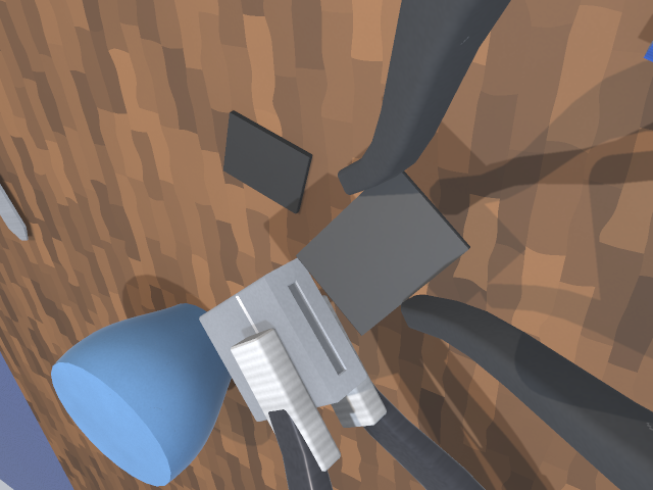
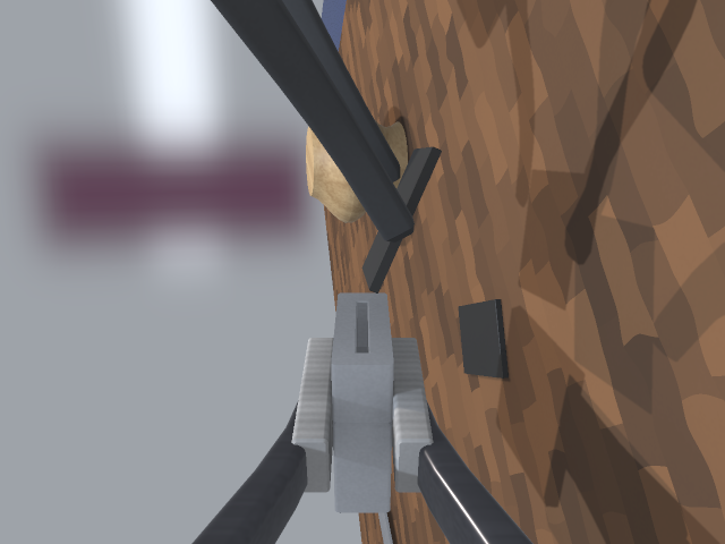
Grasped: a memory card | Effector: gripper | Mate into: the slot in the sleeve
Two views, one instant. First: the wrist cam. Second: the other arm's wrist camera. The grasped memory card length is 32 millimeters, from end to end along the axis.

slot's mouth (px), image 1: (317, 327)
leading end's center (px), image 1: (329, 294)
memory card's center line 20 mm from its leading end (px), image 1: (391, 240)
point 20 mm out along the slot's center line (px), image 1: (369, 305)
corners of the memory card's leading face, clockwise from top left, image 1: (295, 255), (299, 254), (364, 333), (361, 336)
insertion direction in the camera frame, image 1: [-0.58, 0.35, 0.74]
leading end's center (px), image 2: (369, 280)
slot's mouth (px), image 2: (362, 324)
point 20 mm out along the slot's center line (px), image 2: (362, 240)
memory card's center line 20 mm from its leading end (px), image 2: (404, 199)
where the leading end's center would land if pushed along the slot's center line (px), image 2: (368, 313)
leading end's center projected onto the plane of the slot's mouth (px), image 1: (309, 304)
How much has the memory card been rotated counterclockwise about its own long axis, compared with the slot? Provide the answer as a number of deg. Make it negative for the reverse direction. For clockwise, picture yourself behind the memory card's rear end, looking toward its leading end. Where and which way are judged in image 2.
1
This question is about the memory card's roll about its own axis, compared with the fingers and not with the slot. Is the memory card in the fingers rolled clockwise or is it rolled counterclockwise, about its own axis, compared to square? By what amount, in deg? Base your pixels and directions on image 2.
6° clockwise
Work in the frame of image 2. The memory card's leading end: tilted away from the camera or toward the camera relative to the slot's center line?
toward
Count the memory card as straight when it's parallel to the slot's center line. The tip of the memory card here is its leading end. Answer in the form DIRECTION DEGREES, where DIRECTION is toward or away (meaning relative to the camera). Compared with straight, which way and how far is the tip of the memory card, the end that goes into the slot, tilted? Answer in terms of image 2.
toward 13
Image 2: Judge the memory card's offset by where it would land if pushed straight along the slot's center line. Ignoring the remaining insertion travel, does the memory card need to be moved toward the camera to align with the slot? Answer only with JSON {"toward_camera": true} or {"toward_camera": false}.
{"toward_camera": true}
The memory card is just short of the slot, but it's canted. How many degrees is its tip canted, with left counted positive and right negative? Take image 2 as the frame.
+23°
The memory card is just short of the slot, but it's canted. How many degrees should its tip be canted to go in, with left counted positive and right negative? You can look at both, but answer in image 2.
-23°
